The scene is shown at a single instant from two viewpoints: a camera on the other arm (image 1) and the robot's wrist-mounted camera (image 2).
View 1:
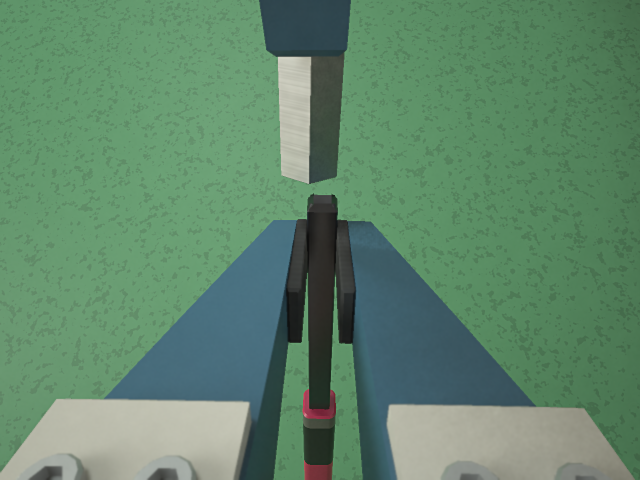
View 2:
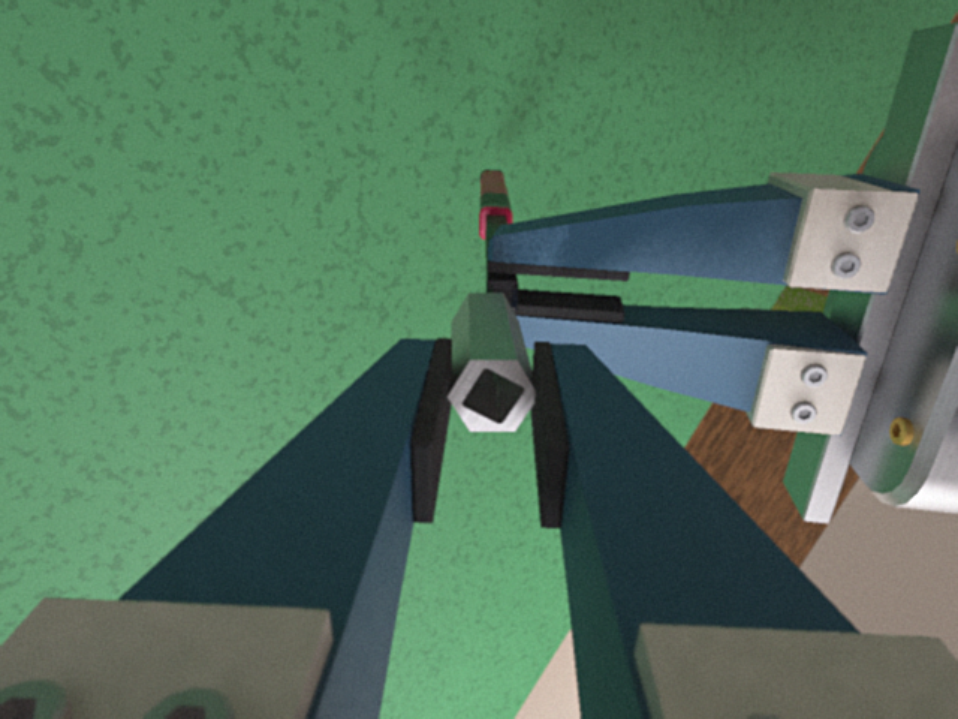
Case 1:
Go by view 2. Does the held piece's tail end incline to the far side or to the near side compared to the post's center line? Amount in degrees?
1.2° to the near side

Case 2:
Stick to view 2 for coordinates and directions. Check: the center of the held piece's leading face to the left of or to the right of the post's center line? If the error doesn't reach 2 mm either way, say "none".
Left

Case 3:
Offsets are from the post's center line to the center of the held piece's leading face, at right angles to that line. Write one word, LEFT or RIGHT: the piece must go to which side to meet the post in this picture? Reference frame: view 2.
RIGHT

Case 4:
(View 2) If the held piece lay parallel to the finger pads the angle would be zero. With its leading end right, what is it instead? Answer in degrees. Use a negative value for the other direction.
-3.4

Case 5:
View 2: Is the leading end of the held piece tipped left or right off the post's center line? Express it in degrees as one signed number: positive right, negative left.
-2.0

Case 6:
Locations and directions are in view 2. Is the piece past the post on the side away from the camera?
Yes

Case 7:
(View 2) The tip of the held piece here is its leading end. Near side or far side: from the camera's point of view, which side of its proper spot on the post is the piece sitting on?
Far side

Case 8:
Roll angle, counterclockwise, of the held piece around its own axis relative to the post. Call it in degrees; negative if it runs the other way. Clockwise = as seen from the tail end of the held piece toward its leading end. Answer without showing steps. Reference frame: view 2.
-29.0
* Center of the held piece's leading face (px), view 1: (309, 170)
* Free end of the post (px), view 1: (322, 199)
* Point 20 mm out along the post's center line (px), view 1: (324, 100)
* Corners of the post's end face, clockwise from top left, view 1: (310, 193), (334, 193), (335, 205), (309, 205)
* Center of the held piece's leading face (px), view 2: (485, 320)
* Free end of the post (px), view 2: (502, 298)
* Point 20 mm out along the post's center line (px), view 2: (505, 336)
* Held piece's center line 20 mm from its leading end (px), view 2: (489, 361)
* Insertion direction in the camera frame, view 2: [0.01, -0.41, 0.91]
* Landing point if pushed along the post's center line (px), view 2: (485, 311)
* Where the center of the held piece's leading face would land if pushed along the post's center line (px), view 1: (309, 191)

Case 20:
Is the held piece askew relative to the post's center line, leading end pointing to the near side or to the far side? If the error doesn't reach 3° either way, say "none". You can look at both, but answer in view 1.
none
